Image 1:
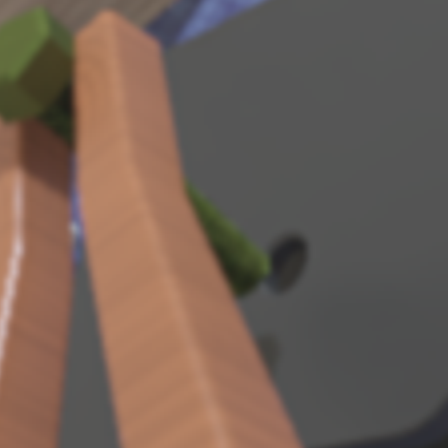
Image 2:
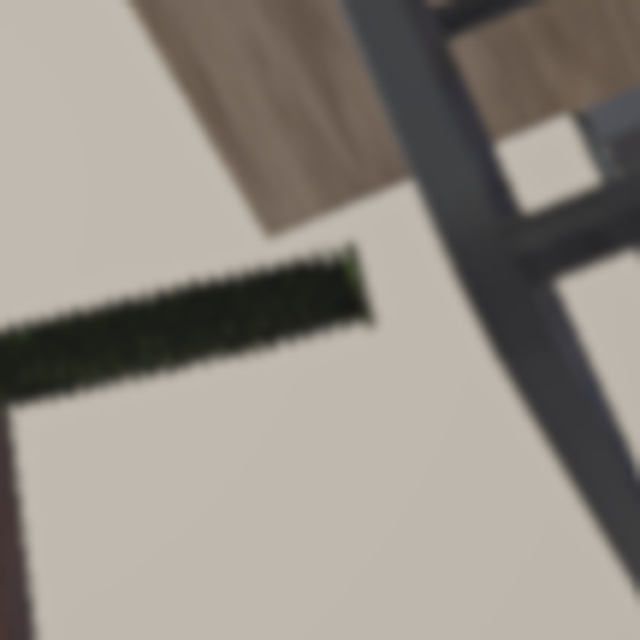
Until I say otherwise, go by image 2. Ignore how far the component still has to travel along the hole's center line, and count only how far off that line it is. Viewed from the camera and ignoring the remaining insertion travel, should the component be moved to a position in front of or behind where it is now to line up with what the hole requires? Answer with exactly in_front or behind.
behind

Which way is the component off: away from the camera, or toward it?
toward

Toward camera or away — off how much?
6 mm toward the camera.

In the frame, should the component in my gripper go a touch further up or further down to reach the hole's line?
up

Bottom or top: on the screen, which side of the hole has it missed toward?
bottom

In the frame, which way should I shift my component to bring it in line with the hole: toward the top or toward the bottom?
top

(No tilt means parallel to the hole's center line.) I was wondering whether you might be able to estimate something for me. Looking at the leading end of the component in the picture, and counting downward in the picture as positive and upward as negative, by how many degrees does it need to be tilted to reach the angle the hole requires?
-9°
